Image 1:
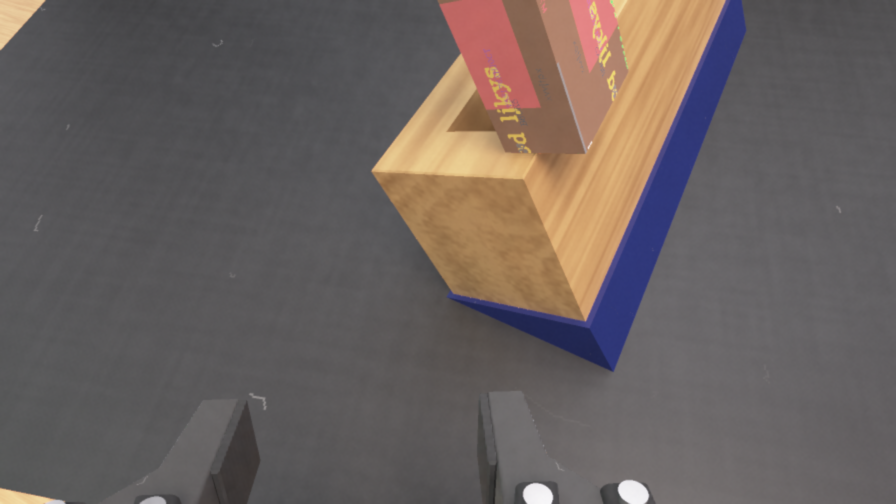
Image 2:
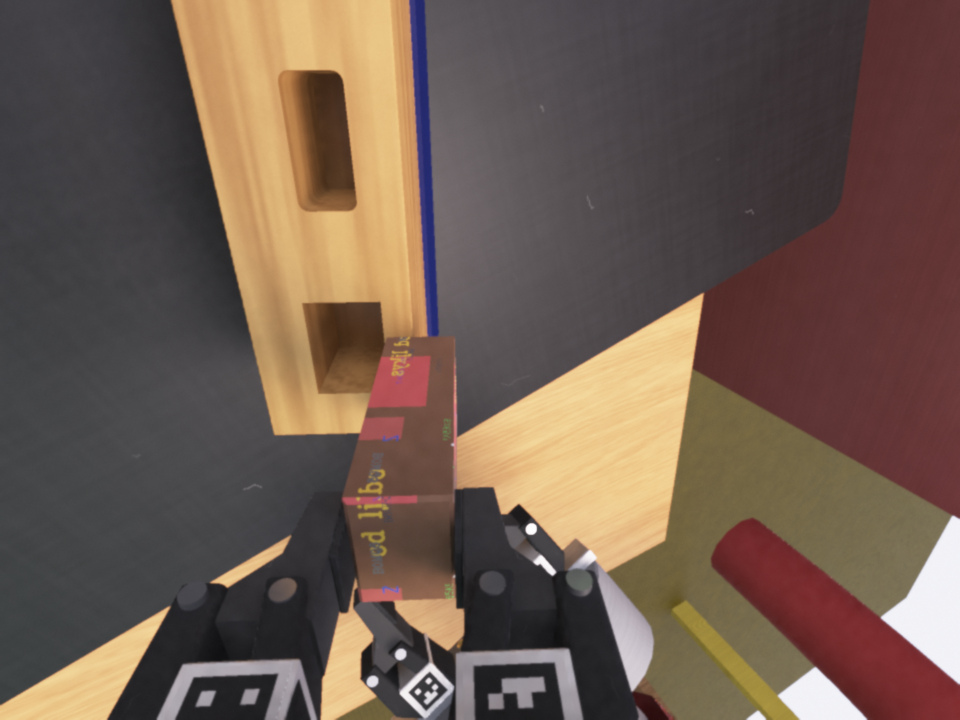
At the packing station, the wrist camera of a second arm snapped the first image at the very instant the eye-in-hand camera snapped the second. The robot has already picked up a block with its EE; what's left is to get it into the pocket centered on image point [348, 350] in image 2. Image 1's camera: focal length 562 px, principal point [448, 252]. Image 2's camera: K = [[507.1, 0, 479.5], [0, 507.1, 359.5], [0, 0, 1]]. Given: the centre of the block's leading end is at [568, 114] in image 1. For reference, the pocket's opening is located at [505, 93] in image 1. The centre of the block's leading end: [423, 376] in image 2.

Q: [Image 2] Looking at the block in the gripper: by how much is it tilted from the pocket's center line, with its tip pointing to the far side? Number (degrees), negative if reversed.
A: 0
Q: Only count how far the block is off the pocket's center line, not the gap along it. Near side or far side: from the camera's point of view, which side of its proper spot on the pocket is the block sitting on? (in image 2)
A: Far side
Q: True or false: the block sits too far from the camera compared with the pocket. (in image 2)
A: True
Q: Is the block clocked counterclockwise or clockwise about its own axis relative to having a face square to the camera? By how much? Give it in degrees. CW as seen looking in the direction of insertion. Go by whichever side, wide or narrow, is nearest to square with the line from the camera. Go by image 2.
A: counterclockwise, 9°
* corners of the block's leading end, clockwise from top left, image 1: [554, 81], [624, 76], [584, 154], [511, 152]
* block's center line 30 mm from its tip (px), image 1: [532, 7]
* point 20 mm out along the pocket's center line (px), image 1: [481, 32]
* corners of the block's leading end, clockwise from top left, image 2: [390, 338], [451, 337], [454, 411], [397, 413]
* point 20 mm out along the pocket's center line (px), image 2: [335, 380]
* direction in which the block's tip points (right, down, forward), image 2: [-0.04, -0.47, 0.88]
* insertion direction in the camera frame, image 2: [-0.04, -0.47, 0.88]
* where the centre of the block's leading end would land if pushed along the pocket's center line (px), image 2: [423, 376]
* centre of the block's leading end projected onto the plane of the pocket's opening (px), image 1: [568, 115]
